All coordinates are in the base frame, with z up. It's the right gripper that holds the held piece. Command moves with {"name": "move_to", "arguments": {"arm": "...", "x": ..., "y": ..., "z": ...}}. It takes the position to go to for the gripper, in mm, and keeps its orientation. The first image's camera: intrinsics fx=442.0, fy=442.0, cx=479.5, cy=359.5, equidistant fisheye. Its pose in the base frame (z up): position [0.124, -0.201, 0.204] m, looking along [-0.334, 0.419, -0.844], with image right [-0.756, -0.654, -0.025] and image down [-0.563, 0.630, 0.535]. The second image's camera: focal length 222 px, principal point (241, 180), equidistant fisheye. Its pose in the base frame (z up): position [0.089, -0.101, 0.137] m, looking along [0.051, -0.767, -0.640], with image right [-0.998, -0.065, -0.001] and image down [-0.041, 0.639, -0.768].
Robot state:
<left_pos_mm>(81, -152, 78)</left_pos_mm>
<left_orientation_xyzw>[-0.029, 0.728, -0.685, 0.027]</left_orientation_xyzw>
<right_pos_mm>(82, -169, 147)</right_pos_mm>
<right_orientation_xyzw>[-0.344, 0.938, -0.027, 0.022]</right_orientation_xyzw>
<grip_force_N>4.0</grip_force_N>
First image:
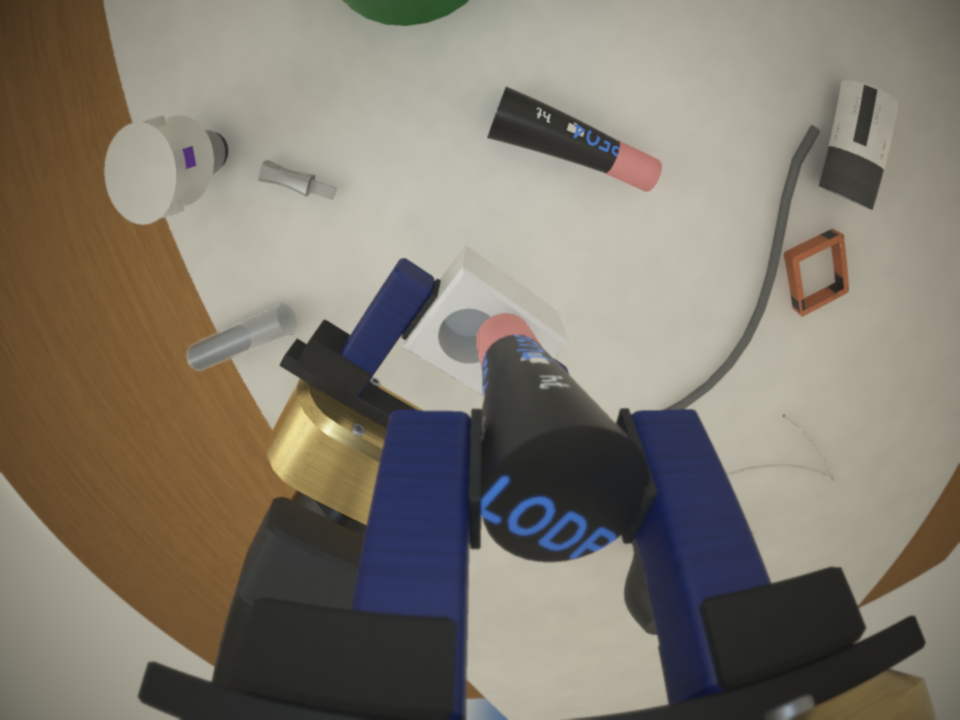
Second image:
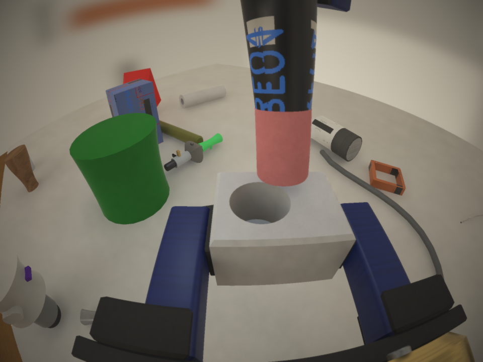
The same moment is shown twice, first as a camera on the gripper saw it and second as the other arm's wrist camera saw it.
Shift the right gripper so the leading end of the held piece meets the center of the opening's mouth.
{"name": "move_to", "arguments": {"arm": "right", "x": 89, "y": -161, "z": 143}}
